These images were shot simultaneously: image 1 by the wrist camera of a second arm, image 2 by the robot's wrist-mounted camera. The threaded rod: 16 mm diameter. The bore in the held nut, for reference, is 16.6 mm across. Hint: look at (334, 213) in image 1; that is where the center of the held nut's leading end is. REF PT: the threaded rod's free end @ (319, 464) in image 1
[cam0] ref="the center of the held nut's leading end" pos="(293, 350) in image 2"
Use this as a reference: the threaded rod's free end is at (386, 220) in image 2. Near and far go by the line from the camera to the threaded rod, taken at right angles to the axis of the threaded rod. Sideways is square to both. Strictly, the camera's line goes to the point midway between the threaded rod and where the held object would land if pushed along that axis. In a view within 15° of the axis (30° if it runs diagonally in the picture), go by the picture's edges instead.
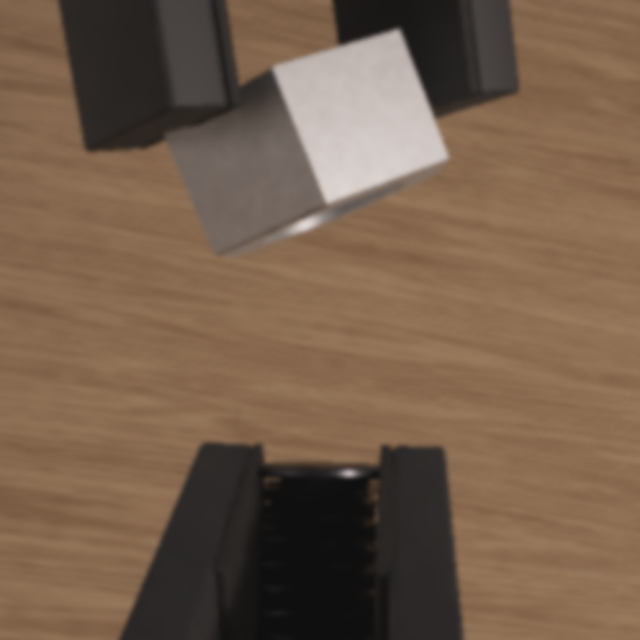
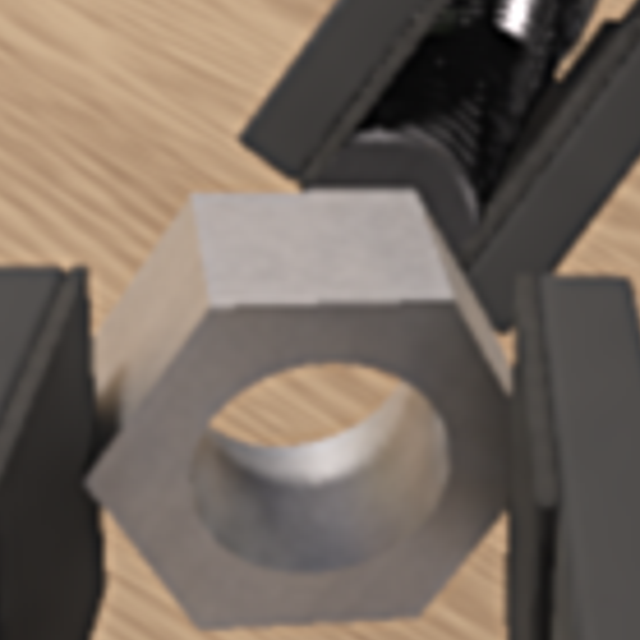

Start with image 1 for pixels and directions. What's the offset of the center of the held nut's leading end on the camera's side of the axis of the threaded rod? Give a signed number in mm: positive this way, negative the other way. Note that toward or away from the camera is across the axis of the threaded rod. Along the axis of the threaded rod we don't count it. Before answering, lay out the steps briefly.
Image 1: leading end at (334, 213), threaded rod at (319, 464)
Image 2: leading end at (293, 350), threaded rod at (386, 220)
Let g be the gap along the axis, d the offset away from image 1's camera, and s the offset to the right in image 1
s ≈ 1.3 mm
In image 1 it looks 27.2 mm out along the axis: 1.0 g + 0.04 d = 27.2
In image 2 it looks 11.1 mm out along the axis: 0.48 g + 0.88 d - 0.06 s = 11.1
Solving: g = 27.3 mm, d = -2.2 mm
Answer: +2.2
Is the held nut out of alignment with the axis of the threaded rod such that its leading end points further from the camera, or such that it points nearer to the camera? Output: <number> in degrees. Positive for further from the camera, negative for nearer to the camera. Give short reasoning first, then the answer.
If it were straight, the held nut would be seen about 101° from end-on
It's seen about 93° from end-on
Its rear end leans 101 - 93 = 8° nearer to the camera, so its leading end points further from the camera
Answer: +8
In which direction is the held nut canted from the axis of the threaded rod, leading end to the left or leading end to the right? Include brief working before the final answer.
Leading end at (334, 213)
10 mm back along its center line: (298, 124)
If it were straight, that would be at (335, 120)
The difference has a component of 36.6 px to the left
At about 9.31 px/mm, that's 36.6 / 9.31 = 3.9 mm
Its rear end leans asin(3.9 / 10) = 23° that way, so its leading end points to the right
Answer: Right
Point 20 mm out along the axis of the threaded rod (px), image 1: (321, 283)
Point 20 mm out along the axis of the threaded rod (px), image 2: (322, 334)
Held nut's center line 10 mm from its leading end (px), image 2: (313, 438)
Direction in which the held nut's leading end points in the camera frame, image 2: [-0.16, -0.51, 0.85]
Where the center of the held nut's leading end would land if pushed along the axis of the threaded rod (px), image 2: (386, 192)
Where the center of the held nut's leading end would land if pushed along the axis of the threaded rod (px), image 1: (331, 465)
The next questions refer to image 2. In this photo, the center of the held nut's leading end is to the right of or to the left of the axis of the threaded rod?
Left
